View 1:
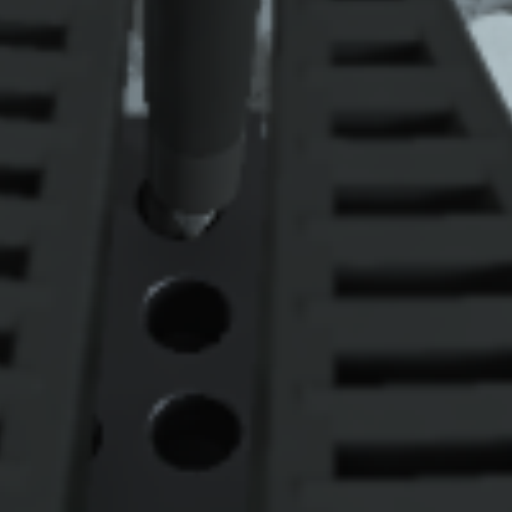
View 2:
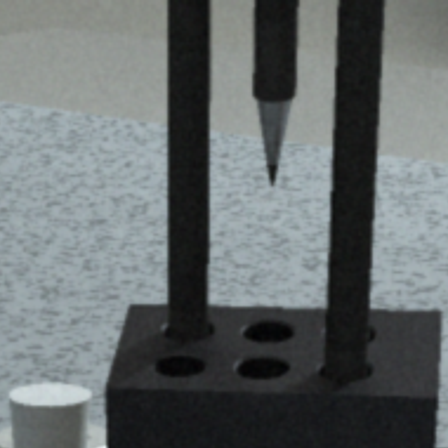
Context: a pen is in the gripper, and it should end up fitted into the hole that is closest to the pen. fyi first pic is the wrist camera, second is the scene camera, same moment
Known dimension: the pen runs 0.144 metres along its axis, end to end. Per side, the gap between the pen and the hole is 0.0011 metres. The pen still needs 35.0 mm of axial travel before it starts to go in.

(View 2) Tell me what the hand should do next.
It's lined up and straight, so guide it straight in.
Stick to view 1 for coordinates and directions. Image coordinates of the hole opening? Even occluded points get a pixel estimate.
(186, 313)
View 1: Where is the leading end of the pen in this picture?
(191, 237)
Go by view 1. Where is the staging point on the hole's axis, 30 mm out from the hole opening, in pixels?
(190, 249)
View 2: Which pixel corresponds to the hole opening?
(268, 331)
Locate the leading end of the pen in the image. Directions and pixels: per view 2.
(272, 185)
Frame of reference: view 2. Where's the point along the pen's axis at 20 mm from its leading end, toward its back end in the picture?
(274, 96)
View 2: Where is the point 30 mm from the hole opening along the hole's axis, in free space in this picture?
(271, 206)
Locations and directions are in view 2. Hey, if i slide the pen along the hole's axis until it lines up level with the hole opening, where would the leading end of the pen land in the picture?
(268, 331)
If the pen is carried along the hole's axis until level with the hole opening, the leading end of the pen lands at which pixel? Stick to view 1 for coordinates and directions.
(187, 314)
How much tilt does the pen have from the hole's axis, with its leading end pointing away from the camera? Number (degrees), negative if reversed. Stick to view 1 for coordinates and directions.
0
